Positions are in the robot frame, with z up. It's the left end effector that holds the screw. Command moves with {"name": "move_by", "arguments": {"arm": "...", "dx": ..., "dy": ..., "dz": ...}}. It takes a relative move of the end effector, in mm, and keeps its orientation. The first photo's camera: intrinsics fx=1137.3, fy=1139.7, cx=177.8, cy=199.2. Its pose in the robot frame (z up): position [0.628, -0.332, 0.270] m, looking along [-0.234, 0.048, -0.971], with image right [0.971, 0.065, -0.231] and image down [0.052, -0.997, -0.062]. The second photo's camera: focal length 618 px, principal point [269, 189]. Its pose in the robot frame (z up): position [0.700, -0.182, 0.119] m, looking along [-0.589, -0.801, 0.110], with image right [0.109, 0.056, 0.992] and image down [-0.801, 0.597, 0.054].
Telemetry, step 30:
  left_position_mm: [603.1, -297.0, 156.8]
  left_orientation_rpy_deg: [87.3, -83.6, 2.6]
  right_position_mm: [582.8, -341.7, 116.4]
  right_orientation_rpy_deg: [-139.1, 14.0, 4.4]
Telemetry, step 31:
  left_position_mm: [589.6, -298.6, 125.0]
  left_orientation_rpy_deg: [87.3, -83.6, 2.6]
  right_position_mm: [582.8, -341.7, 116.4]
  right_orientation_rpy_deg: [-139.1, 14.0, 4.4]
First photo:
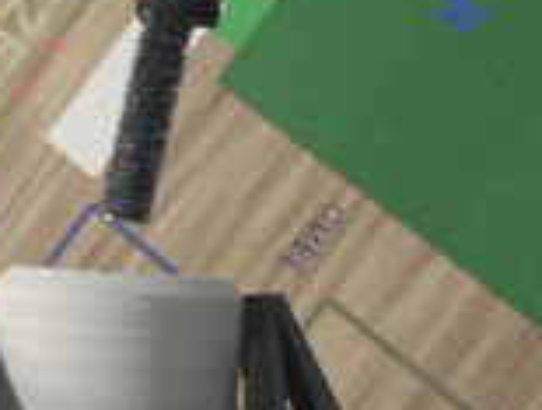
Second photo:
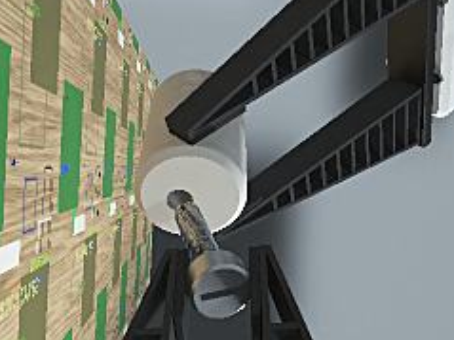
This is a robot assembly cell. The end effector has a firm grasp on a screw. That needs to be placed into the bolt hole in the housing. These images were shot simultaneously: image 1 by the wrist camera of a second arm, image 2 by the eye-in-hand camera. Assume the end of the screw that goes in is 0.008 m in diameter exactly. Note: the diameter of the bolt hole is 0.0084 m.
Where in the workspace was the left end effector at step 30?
[603.1, -297.0, 156.8]
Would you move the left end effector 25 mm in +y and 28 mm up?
{"name": "move_by", "arguments": {"arm": "left", "dx": 0.0, "dy": 25.0, "dz": 28.0}}
